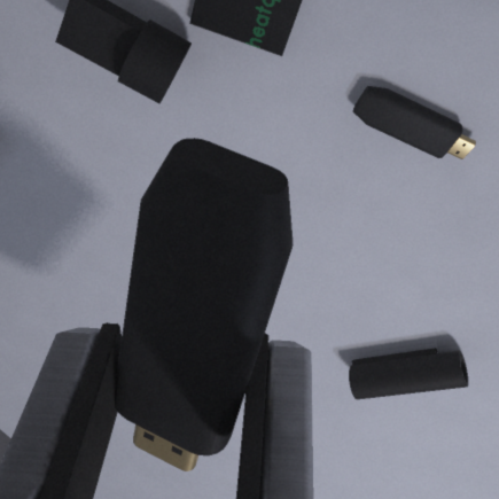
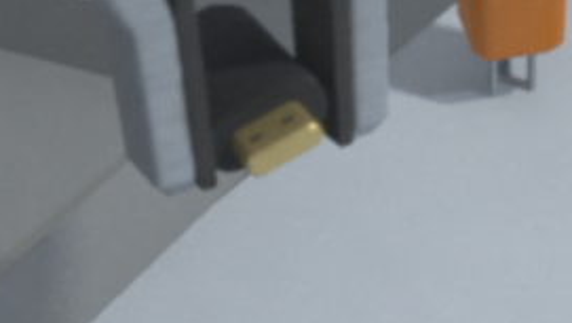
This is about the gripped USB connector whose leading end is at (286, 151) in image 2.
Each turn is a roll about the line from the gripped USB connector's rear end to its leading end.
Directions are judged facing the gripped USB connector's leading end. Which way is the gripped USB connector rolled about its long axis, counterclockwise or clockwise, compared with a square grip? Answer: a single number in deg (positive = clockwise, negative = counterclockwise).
-18
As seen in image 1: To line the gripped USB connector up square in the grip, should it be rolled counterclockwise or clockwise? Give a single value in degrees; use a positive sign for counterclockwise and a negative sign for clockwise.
+18
